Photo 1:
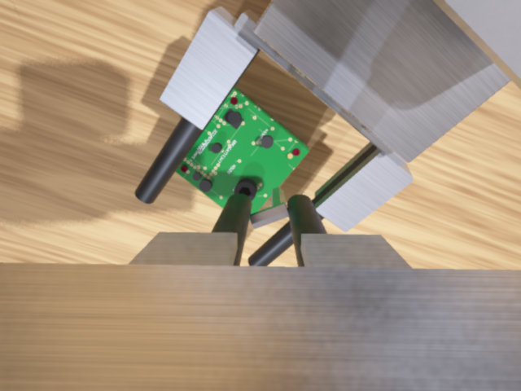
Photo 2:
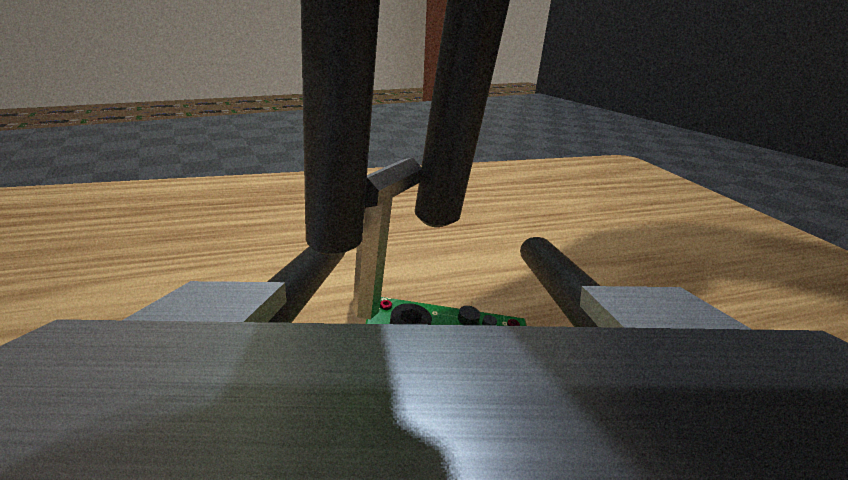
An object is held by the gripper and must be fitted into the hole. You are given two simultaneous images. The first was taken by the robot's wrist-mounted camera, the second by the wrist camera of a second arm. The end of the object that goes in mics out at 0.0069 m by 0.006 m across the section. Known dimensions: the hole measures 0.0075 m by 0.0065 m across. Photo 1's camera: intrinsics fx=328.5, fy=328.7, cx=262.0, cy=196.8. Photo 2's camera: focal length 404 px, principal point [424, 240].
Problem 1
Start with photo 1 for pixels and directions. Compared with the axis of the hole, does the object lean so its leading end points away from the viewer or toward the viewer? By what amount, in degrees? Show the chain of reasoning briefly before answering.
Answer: If it were straight, the object would be seen about 16° from end-on
It's seen about 13° from end-on
Its back end leans 16 - 13 = 3° toward the viewer, so its leading end points away from the viewer
So: away, 3°
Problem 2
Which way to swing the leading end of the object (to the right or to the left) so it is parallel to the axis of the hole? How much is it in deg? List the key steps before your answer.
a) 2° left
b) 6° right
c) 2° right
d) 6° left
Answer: Leading end at [277, 192]
30 mm back along its center line: [279, 208]
If it were straight, that would be at [275, 211]
The difference has a component of 2.1 px to the right
At about 2.25 px/mm, that's 2.1 / 2.25 = 0.9 mm
Its back end leans asin(0.9 / 30) = 2° that way, so its leading end points to the left
So: c
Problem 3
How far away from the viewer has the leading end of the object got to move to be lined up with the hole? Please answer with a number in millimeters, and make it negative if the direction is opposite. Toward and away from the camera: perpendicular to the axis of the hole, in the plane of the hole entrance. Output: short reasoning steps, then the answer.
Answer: Photo 1: leading end at [277, 192], hole at [244, 192]
Photo 2: leading end at [365, 311], hole at [411, 316]
Let g be the gap along the axis, d the offset away from photo 1's camera, and s the offset to the right in photo 1
s ≈ 17.5 mm
In photo 1 it looks -6.9 mm out along the axis: 0.3 g + 0.94 d - 0.15 s = -6.9
In photo 2 it looks -0.7 mm out along the axis: 0.76 g + 0.58 d - 0.29 s = -0.7
Solving: g = 12.2 mm, d = -8.4 mm
So: 8.4
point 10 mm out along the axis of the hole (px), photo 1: [242, 197]
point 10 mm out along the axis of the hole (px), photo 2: [416, 290]
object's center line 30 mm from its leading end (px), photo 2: [374, 212]
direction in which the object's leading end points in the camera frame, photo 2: [-0.15, 0.82, 0.55]
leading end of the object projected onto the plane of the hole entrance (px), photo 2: [362, 345]
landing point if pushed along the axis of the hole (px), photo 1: [278, 186]
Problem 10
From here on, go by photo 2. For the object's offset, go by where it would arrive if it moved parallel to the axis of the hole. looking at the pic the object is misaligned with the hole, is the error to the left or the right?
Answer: to the left
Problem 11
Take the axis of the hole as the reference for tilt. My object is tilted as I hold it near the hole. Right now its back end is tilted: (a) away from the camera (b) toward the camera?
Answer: b
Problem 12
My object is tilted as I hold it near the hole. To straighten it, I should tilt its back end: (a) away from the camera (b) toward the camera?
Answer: a
